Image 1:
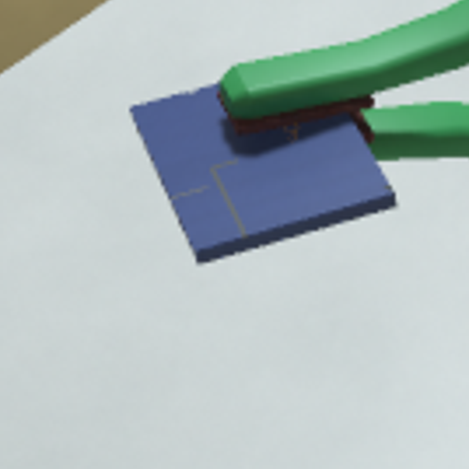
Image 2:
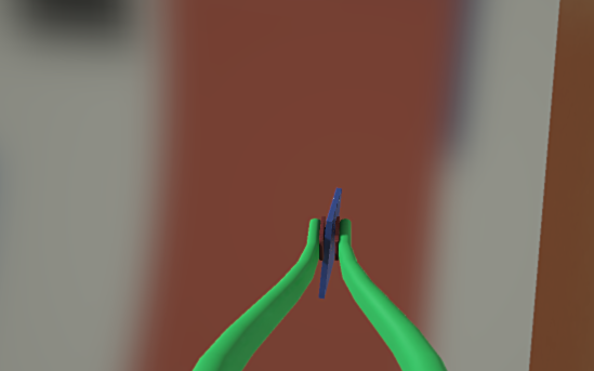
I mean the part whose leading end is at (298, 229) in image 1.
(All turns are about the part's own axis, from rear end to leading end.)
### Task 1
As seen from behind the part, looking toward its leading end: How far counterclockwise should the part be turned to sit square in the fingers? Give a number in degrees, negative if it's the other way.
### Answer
7
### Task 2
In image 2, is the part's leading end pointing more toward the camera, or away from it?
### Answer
away
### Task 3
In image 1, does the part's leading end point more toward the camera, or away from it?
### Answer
toward
